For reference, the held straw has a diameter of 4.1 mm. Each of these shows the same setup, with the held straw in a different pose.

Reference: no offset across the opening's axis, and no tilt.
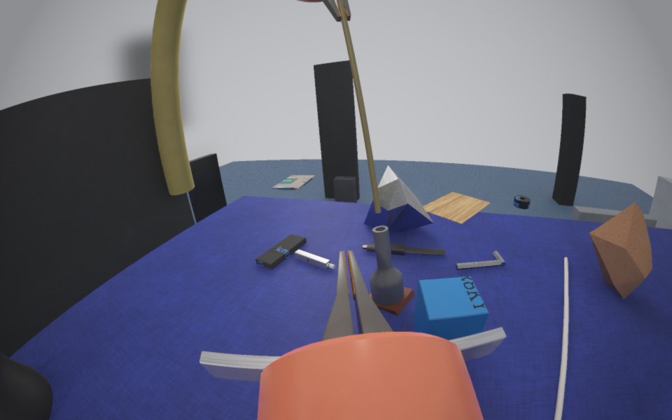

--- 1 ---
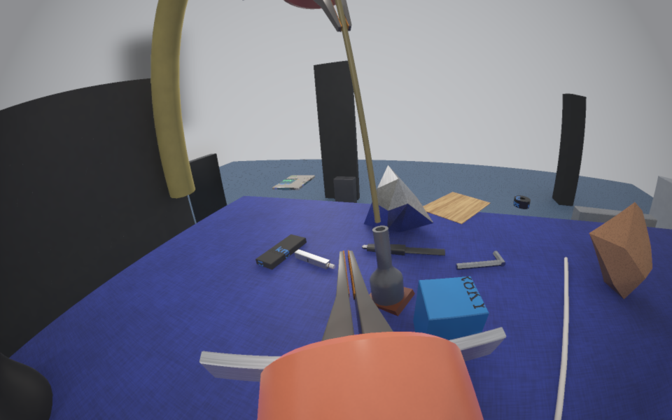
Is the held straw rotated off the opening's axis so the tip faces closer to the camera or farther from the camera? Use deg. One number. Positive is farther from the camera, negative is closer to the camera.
0

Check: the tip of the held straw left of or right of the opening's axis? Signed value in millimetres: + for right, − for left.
-1.1

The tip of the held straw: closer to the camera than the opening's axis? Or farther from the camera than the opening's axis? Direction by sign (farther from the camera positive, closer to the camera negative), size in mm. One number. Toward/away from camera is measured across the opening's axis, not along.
0.8
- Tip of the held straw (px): [377, 221]
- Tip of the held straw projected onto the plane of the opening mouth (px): [378, 228]

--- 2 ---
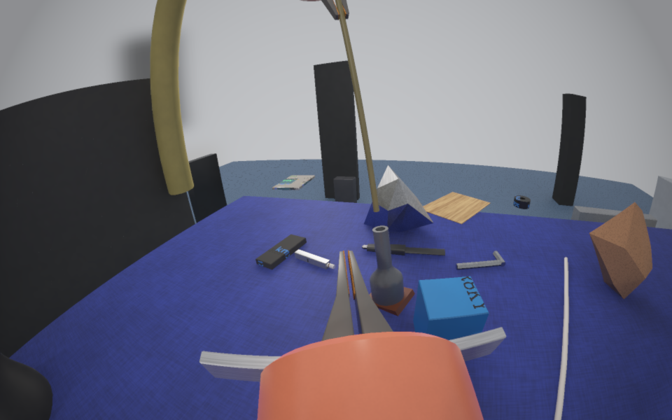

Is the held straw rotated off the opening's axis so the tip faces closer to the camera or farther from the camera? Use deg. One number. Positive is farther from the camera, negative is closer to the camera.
0

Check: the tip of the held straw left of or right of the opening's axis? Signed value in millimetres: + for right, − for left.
-1.0

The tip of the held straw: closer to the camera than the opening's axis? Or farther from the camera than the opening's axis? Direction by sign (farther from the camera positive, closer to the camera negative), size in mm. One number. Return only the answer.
-0.9
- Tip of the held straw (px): [376, 211]
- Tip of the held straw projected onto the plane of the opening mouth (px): [379, 229]

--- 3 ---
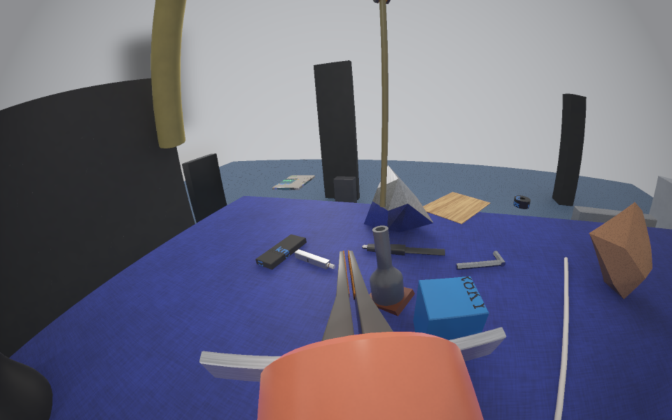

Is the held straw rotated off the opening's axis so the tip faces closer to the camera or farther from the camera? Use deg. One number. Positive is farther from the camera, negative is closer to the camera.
7

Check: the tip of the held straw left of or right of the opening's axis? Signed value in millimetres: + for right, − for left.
3.7

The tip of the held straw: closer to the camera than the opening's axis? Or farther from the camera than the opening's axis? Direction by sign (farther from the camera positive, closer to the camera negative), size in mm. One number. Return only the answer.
-0.2
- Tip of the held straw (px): [382, 206]
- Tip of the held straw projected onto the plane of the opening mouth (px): [385, 228]

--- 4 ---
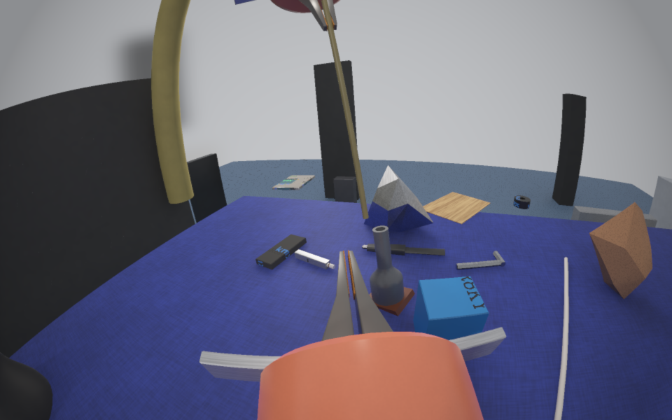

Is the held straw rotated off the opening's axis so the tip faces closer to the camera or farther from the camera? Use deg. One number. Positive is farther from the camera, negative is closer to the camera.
-2

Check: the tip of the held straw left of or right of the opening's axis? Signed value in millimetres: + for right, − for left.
-9.2
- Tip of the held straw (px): [365, 218]
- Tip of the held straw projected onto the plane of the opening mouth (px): [367, 231]

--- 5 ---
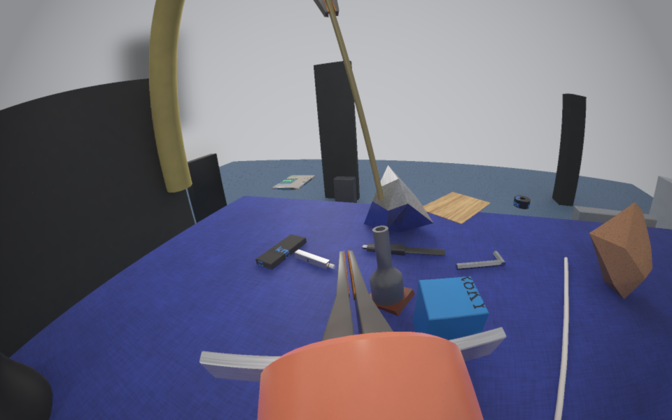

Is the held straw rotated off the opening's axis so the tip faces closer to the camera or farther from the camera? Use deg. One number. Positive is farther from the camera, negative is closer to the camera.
2

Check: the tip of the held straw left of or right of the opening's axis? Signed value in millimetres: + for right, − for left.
3.6

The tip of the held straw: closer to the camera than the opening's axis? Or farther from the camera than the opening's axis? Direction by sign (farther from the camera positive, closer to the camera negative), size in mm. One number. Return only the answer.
6.2
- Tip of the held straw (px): [381, 199]
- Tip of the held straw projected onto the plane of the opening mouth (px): [384, 225]

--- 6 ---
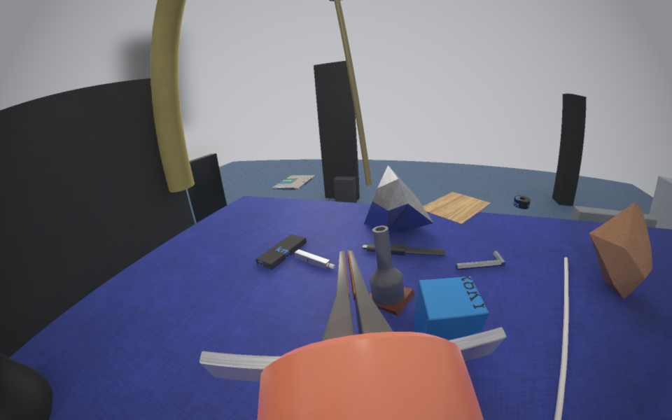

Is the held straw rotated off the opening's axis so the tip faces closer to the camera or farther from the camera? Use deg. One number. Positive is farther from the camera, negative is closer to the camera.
1

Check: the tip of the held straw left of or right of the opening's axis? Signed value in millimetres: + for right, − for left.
-3.6

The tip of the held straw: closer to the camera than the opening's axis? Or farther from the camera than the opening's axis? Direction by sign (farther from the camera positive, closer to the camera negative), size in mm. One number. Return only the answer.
5.8
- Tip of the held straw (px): [368, 184]
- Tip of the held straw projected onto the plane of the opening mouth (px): [375, 226]

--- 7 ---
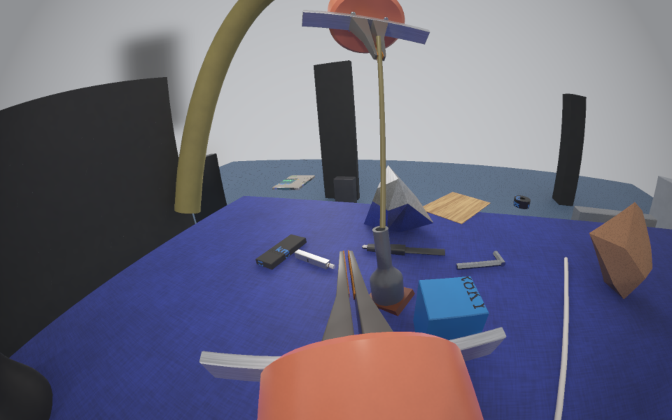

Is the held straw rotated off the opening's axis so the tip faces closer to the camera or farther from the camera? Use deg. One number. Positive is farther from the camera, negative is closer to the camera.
-20

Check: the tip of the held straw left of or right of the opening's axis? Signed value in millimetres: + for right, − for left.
1.8

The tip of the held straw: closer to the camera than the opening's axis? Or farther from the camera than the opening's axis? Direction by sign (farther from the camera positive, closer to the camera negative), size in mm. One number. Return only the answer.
-0.2
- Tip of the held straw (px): [382, 227]
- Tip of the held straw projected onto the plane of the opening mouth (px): [382, 228]
